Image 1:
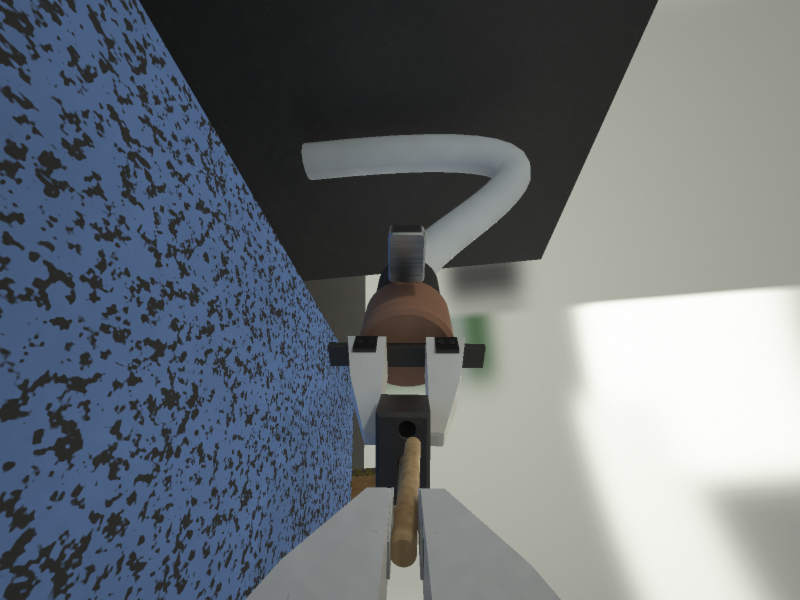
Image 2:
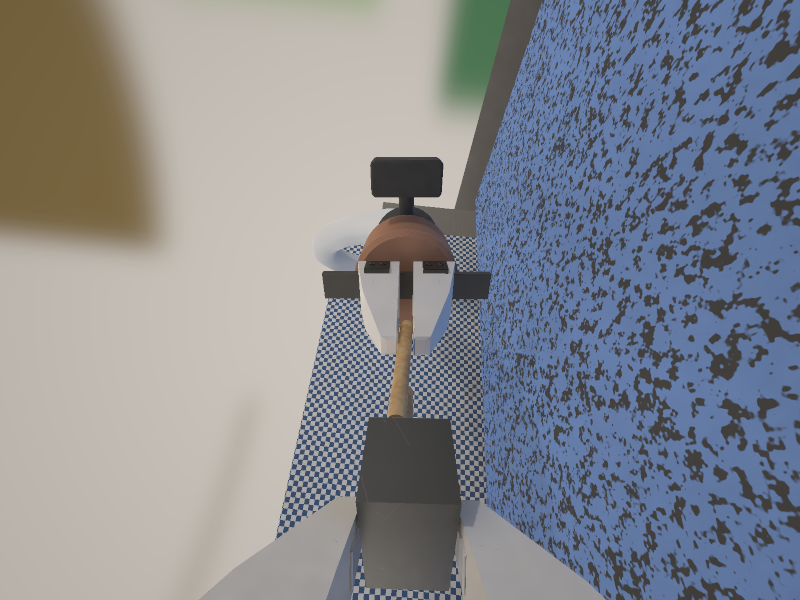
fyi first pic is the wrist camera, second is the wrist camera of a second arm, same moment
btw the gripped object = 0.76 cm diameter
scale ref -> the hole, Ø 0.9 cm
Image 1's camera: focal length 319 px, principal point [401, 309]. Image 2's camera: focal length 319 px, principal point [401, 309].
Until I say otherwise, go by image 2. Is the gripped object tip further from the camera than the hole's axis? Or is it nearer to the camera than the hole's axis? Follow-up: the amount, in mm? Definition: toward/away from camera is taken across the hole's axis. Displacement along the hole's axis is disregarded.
further, 4.1 mm

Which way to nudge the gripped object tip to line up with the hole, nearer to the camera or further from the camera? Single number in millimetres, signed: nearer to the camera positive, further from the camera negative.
4.1

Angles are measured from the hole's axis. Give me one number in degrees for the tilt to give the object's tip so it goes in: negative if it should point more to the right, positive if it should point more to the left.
-2°

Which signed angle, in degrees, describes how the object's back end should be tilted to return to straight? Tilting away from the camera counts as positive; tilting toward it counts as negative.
+2°

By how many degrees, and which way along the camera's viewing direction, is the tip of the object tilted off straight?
2° away from the camera
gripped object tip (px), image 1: [412, 444]
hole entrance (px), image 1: [407, 429]
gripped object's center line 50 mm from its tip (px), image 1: [407, 508]
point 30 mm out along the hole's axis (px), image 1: [406, 459]
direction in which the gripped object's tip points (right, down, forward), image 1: [0.08, -0.01, 1.00]
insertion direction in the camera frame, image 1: [0.03, -0.04, 1.00]
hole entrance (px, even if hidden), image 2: [403, 430]
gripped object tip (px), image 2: [396, 421]
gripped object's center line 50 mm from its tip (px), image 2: [404, 345]
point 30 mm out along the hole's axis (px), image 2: [405, 376]
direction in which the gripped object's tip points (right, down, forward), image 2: [-0.07, 0.50, -0.86]
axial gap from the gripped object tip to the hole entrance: 7.8 mm
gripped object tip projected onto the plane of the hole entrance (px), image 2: [395, 437]
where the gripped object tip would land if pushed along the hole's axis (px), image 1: [412, 437]

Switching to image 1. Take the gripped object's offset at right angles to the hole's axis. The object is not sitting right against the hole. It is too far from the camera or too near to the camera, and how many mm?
Too far from the camera, by 3.9 mm.

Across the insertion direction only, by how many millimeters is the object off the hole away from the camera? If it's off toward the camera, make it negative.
+3.9 mm

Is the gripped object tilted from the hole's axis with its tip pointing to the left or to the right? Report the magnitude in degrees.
right, 3°
